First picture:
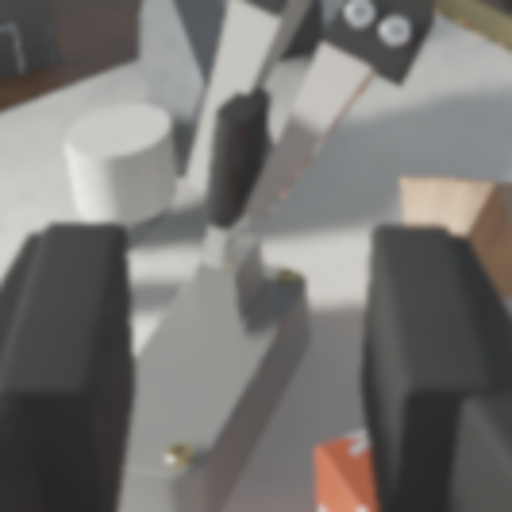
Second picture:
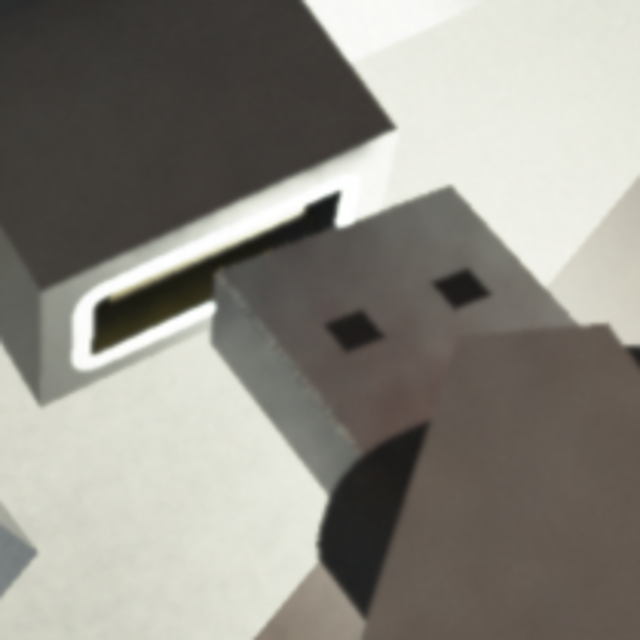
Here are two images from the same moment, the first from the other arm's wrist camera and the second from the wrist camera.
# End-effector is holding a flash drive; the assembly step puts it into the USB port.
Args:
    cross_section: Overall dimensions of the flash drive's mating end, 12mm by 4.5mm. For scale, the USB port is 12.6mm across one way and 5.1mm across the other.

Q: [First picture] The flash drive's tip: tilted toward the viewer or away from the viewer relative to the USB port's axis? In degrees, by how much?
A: away, 5°
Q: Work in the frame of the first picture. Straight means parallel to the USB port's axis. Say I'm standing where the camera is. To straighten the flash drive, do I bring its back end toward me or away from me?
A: Away
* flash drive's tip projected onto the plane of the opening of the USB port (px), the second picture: (301, 220)
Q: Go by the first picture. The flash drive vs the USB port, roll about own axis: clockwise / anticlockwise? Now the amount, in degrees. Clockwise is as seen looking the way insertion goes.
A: clockwise, 6°
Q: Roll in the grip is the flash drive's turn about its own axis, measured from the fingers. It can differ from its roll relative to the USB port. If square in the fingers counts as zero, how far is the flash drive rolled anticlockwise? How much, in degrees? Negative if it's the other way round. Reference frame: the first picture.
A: -6
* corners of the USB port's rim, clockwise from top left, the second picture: (90, 299), (345, 182), (332, 246), (88, 360)
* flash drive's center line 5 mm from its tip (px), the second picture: (392, 336)
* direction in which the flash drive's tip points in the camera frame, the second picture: [-0.49, -0.68, 0.55]
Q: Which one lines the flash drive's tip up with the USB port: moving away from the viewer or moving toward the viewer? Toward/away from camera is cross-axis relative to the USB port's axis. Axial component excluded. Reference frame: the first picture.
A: away
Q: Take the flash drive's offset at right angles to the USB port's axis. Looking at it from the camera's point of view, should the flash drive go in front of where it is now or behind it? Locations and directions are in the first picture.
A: behind
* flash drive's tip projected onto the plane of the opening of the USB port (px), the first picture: (225, 262)
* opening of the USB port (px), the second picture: (216, 271)
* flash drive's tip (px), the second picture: (328, 261)
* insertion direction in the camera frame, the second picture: [-0.49, -0.78, 0.38]
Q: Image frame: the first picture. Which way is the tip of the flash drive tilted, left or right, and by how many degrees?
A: Left, 10 degrees
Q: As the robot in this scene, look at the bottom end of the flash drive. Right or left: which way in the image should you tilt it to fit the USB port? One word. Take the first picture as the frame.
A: right
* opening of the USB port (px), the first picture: (228, 252)
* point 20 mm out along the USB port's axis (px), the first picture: (221, 176)
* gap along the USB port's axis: 2.3 mm
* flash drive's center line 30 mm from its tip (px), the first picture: (239, 141)
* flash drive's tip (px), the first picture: (225, 254)
